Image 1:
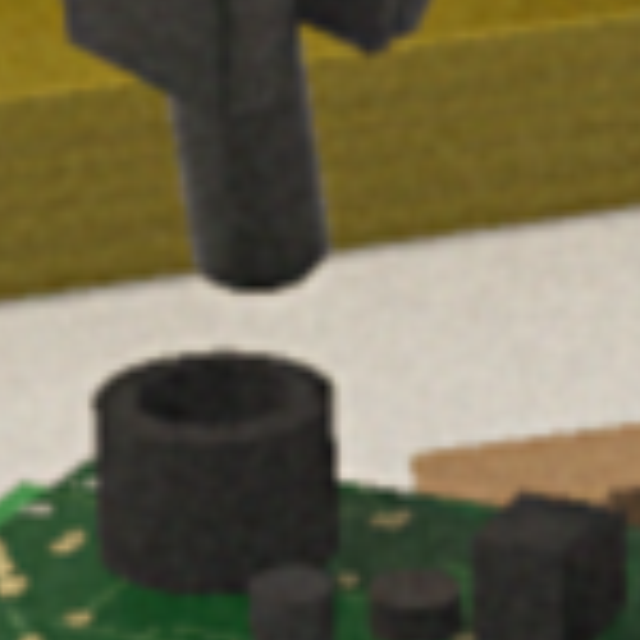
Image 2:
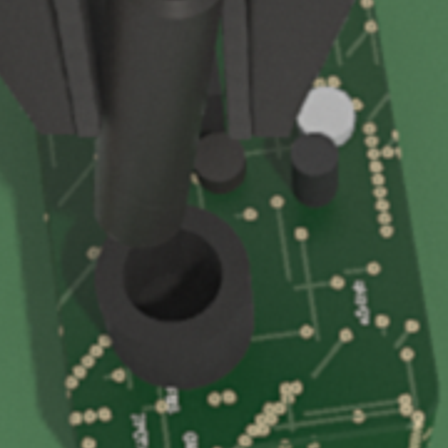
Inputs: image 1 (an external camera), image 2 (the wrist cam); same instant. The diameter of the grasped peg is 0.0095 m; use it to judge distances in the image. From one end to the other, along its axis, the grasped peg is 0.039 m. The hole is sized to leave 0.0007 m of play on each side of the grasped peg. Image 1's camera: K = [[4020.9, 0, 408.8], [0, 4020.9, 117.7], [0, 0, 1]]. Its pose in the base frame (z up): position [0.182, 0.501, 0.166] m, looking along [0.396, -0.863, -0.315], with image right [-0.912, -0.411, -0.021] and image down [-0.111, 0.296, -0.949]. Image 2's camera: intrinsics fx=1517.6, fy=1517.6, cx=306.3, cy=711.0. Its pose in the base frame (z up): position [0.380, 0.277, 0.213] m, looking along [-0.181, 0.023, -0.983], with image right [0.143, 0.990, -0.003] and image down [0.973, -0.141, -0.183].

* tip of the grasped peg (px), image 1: [264, 268]
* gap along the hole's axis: 9.0 mm
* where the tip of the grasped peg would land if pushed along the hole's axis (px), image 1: [268, 390]
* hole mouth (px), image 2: [172, 275]
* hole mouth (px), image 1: [213, 395]
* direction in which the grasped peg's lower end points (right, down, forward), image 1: [0.11, 0.89, 0.45]
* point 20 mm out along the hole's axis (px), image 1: [202, 120]
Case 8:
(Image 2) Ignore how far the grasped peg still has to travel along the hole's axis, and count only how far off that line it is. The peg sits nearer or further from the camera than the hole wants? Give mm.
Further, 3.3 mm.
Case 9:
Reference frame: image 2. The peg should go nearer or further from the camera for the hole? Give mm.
Nearer, 3.3 mm.
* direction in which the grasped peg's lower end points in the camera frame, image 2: [-0.17, 0.18, 0.97]
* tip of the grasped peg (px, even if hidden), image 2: [138, 209]
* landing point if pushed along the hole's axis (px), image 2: [148, 251]
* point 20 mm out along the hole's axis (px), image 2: [153, 177]
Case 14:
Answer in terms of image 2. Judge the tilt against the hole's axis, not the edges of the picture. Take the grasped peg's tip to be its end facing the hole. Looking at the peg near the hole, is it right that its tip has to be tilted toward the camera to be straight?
Yes
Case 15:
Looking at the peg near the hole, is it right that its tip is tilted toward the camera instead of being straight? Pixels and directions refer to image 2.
No
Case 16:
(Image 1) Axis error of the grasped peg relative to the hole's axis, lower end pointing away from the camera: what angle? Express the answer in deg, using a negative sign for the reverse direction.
8
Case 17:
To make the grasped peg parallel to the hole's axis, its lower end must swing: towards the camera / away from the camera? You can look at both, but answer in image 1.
towards
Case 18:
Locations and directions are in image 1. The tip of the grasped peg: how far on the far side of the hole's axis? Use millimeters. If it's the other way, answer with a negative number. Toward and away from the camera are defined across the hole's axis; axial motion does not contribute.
0.6
